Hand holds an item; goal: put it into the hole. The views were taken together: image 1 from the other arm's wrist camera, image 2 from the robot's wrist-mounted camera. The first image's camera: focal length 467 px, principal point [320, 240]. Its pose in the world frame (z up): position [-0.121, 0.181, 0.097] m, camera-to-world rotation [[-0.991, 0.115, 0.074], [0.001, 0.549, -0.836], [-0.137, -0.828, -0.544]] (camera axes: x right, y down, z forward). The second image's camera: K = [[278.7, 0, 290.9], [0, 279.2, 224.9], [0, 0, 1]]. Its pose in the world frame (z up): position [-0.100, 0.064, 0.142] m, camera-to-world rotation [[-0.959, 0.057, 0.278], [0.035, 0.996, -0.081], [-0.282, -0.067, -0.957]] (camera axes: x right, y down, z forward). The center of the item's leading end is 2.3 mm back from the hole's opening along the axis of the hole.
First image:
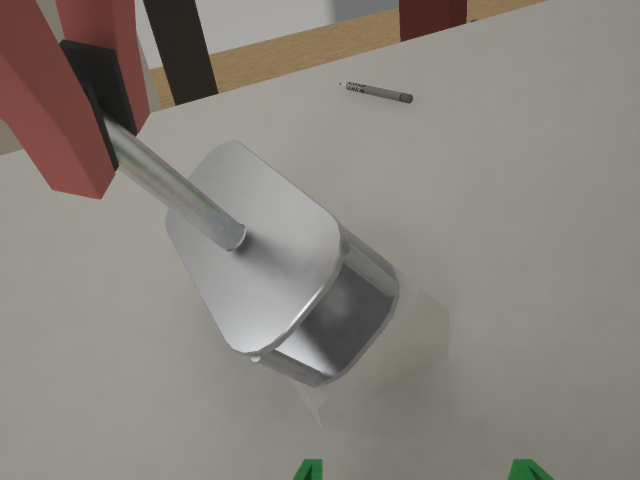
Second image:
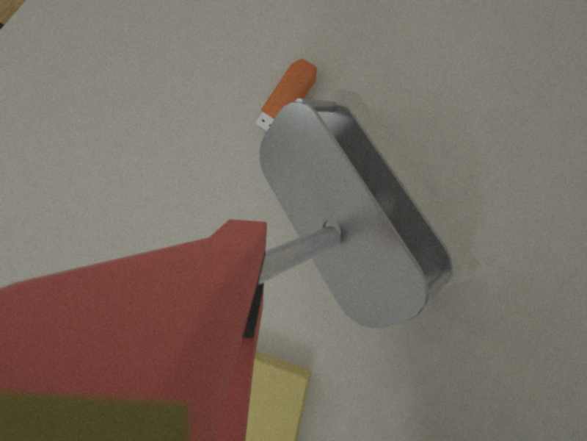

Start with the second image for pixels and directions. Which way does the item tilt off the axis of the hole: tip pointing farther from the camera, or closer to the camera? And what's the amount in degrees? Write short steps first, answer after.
If it were straight, the item would be seen about 41° from end-on
It's seen about 37° from end-on
Its tail end leans 41 - 37 = 4° closer to the camera, so its tip points farther from the camera
Final answer: Farther, 4°
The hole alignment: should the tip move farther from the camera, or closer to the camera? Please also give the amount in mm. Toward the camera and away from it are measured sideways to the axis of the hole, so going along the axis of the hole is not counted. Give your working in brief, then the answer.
The second image: tip at [331, 236], hole at [331, 230]
The first image: tip at [232, 237], hole at [235, 237]
Let g be the gap along the axis, d the offset away from the second image's camera, and s the offset downward in the second image
s ≈ 2.4 mm
In the second image it looks 1.1 mm out along the axis: 0.65 g + 0.76 d - 0.01 s = 1.1
In the first image it looks 0.3 mm across the axis (down is positive): 0.94 d + 0.33 s = 0.3
Solving: g = 2.3 mm, d = -0.5 mm
Final answer: Farther, 0.5 mm
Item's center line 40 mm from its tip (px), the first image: [127, 153]
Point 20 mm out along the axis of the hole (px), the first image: [185, 204]
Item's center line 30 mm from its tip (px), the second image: [284, 257]
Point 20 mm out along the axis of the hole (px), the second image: [300, 243]
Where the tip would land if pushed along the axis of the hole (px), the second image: [334, 235]
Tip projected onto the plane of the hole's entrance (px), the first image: [237, 240]
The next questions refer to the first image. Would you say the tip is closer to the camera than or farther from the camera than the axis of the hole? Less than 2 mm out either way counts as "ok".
Closer
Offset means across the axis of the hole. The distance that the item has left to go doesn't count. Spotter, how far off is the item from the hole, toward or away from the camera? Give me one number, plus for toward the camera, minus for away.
+2.4 mm
